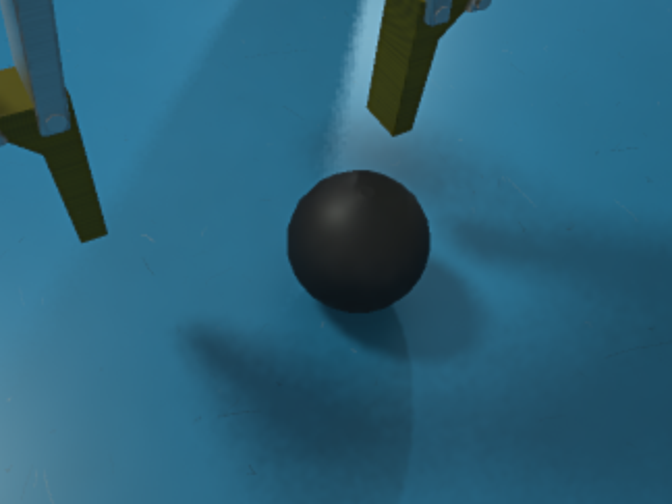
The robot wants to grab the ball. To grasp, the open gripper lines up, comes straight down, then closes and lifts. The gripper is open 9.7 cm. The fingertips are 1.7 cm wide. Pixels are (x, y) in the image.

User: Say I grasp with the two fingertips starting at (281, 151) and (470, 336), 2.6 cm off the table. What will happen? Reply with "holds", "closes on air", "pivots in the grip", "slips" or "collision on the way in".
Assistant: holds
